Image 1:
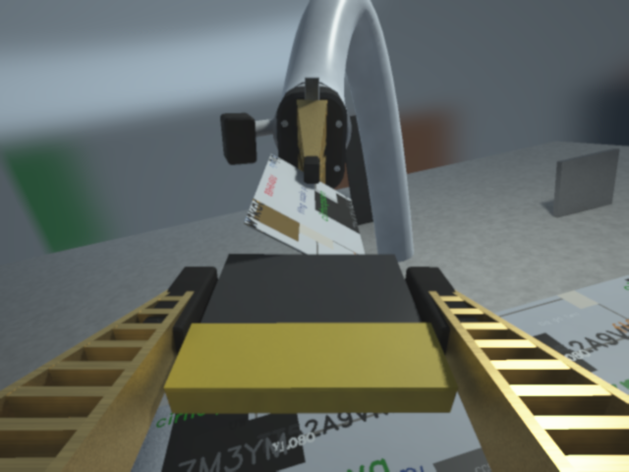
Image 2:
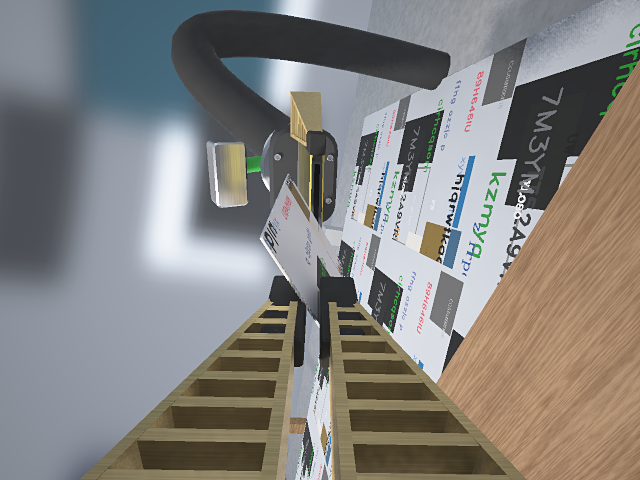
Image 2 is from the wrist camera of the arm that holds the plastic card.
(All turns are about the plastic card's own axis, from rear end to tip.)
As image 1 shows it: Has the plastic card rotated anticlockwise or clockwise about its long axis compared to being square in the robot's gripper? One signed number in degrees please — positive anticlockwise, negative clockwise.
-31

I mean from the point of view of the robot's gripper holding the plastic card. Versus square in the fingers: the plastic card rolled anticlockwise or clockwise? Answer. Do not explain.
Anticlockwise

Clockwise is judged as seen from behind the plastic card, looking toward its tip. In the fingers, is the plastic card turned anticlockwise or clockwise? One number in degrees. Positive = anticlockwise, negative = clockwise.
31

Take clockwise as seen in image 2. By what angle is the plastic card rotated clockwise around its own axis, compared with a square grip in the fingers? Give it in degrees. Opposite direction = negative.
-31

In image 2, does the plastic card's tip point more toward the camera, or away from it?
Away
